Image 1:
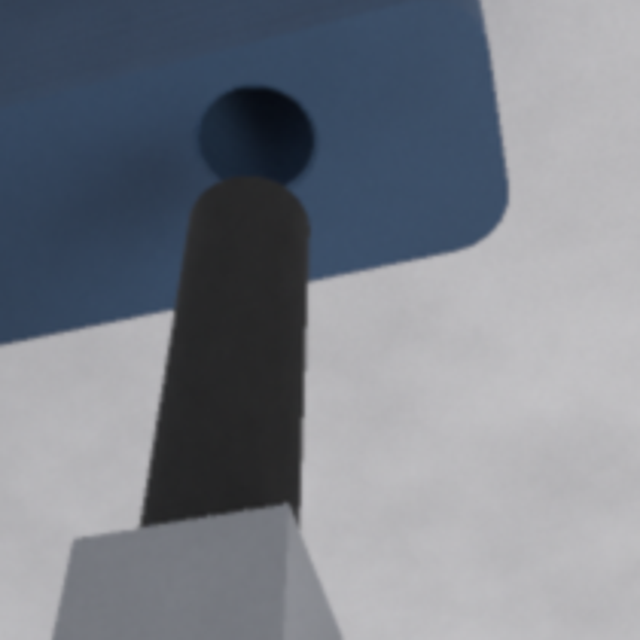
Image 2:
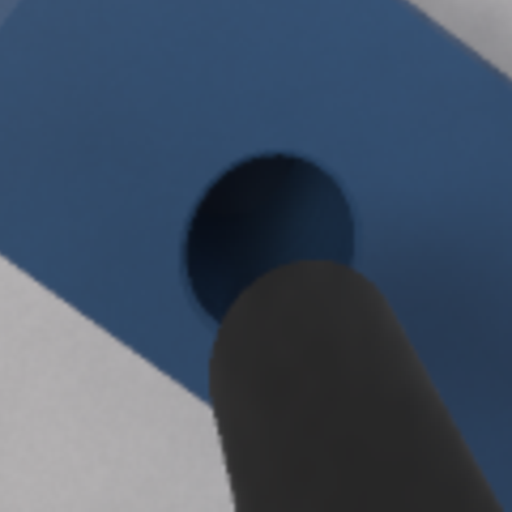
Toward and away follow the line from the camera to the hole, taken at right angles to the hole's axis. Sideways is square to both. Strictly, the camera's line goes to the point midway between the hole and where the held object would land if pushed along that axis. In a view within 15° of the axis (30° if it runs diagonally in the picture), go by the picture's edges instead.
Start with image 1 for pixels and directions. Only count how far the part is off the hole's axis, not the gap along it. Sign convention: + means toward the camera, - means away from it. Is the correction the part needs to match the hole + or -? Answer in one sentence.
The correction is -.
